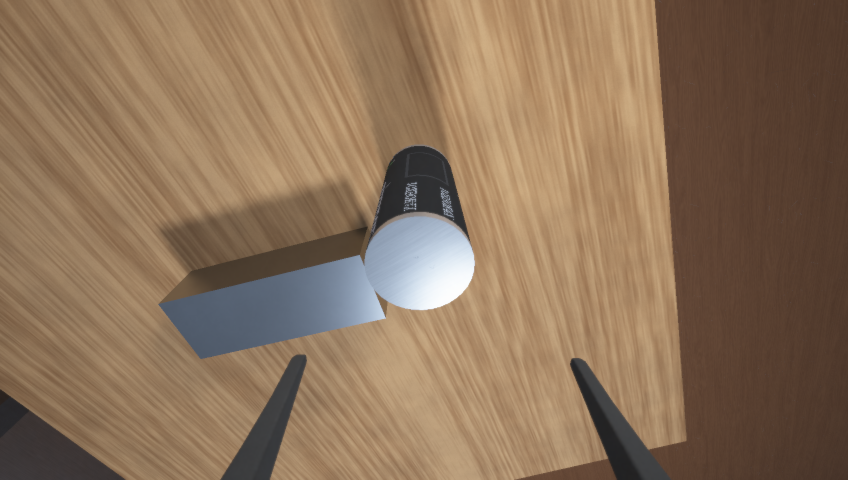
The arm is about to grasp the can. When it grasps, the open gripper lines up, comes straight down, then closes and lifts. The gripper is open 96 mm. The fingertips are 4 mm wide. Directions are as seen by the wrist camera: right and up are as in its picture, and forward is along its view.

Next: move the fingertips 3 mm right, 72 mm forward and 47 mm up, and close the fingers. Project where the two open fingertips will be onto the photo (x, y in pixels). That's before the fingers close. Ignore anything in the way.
[352, 231] and [523, 235]

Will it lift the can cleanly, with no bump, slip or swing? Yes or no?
Yes
